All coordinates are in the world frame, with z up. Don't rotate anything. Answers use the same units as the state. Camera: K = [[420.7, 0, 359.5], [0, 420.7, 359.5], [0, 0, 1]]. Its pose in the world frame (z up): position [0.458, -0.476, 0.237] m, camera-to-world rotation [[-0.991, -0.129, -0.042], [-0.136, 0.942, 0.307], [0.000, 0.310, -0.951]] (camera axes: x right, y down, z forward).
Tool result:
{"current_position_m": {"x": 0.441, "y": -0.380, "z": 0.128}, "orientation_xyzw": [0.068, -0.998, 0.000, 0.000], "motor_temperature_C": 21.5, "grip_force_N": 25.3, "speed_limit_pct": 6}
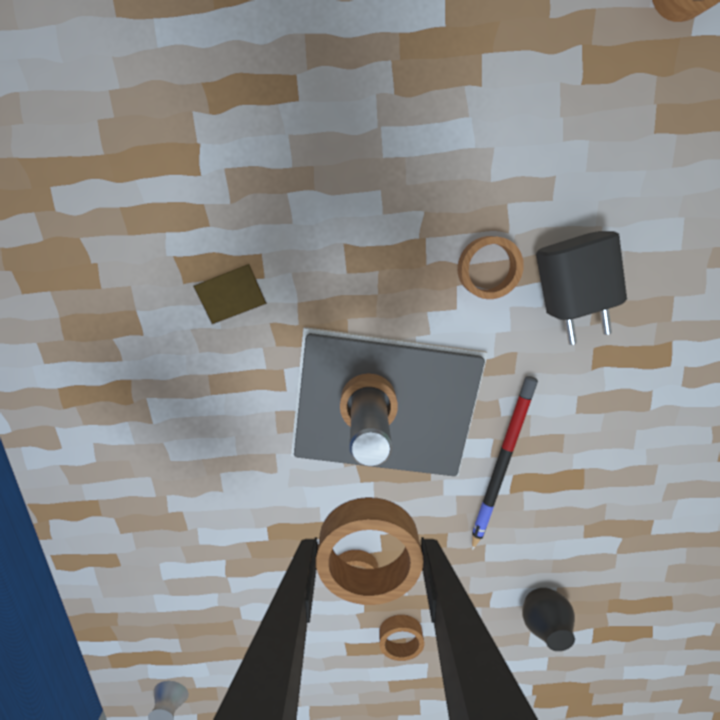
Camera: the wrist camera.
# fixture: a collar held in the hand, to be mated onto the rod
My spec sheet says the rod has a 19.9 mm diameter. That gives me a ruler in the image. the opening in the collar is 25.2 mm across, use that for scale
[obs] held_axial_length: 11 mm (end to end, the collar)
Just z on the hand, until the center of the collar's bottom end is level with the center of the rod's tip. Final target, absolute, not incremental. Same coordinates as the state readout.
{"x": 0.441, "y": -0.380, "z": 0.071}
